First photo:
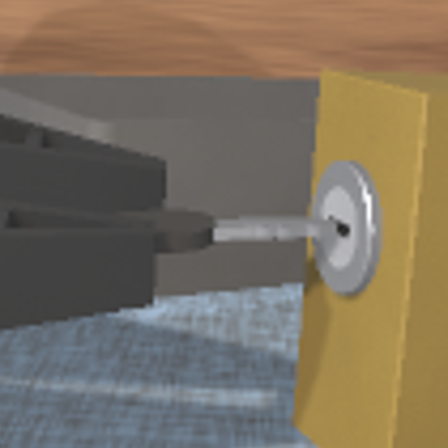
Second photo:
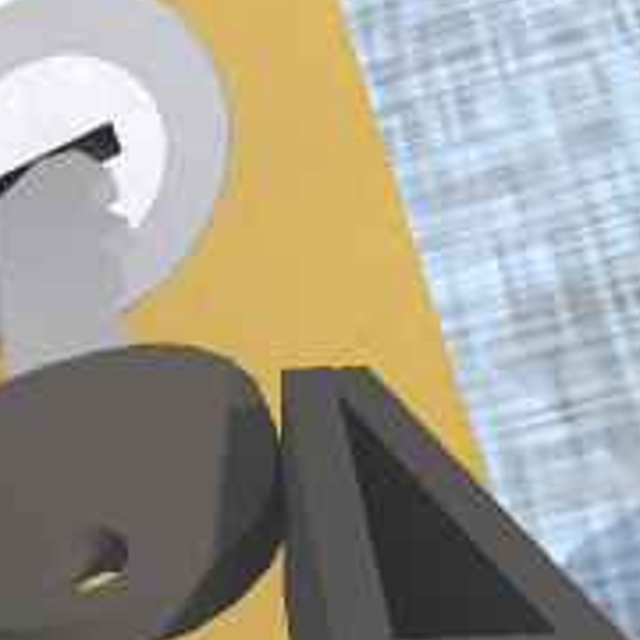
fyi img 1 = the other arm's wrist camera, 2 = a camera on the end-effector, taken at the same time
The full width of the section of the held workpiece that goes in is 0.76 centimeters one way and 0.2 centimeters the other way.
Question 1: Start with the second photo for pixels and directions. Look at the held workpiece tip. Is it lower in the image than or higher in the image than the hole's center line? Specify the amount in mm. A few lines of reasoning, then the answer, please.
Tip at x=62, y=168, hole at x=56, y=166
Gap along the axis ≈ 0.6 mm
Pushed straight in, it lands at x=58, y=164
Its miss has a component of 1.5 px up in the image
Scale that way ≈ 16.05 px/mm
Offset = 1.5 / 16.05 = 0.1 mm
So: 0.1 mm higher
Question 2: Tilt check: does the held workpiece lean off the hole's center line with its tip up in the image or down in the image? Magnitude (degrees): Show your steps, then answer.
Tip at x=62, y=168
30 mm back along its center line: x=91, y=511
If it were straight, that would be at x=282, y=390
The difference has a component of 112.7 px down in the image
At about 18.29 px/mm, that's 112.7 / 18.29 = 6.2 mm
Its rear end leans asin(6.2 / 30) = 12° that way, so its tip points up in the image
So: 12° up
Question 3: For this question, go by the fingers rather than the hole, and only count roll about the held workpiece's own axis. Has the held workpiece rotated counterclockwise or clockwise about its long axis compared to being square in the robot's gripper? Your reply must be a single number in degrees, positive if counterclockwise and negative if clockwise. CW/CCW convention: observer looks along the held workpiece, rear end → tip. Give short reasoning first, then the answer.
Across its tip, its midline runs from x=43, y=173 to x=80, y=162
Square in the fingers, that would run from x=42, y=169 to x=81, y=166
So it's rolled about 15° counterclockwise
So: 15
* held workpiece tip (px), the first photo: x=335, y=227
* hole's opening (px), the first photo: x=338, y=227
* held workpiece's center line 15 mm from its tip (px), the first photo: x=244, y=229
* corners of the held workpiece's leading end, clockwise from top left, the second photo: x=38, y=160, x=75, y=149, x=85, y=176, x=48, y=187
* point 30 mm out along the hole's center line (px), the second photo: x=275, y=387
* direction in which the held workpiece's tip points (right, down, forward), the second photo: [-0.01, -0.61, 0.79]
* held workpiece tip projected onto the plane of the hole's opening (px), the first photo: x=338, y=227
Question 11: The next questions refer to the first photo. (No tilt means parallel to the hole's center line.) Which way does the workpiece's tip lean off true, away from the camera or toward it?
Toward
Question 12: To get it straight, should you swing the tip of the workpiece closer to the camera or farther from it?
farther
